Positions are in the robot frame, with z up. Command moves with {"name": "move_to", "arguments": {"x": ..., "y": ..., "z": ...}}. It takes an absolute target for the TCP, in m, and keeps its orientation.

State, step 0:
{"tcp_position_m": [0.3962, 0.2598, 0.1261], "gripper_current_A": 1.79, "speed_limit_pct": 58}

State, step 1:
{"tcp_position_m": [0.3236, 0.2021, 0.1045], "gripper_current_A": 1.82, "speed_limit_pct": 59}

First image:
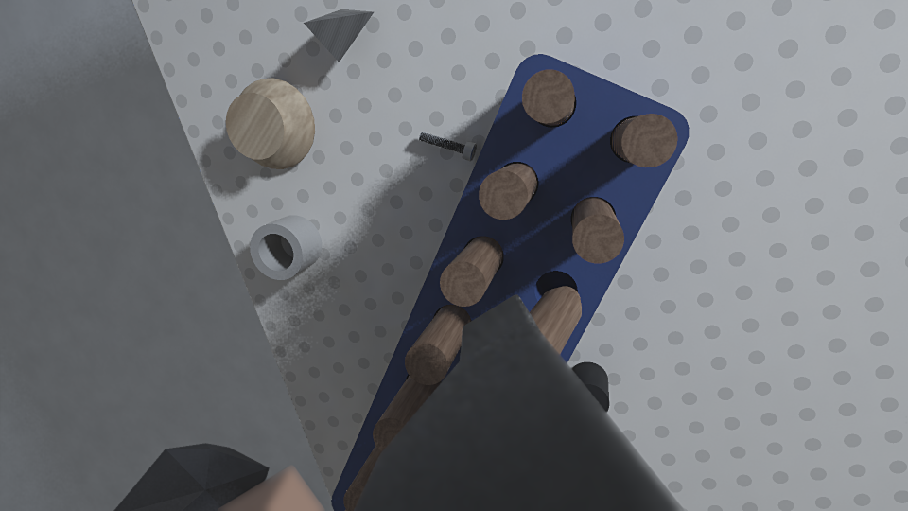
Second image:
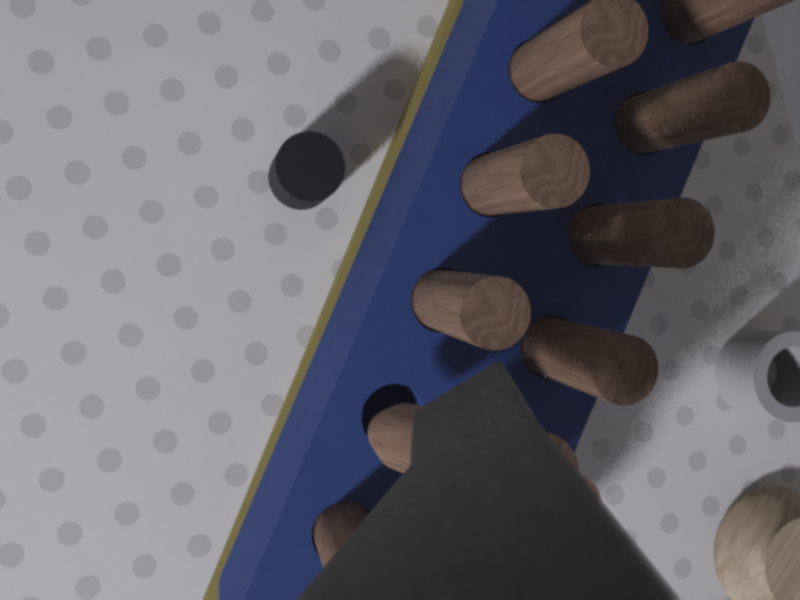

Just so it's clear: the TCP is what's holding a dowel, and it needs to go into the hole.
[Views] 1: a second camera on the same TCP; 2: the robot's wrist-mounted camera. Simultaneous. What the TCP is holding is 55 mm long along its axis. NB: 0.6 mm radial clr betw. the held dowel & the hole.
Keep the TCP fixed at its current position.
{"name": "move_to", "arguments": {"x": 0.3236, "y": 0.2021, "z": 0.1045}}

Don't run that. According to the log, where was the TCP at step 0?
[0.3962, 0.2598, 0.1261]
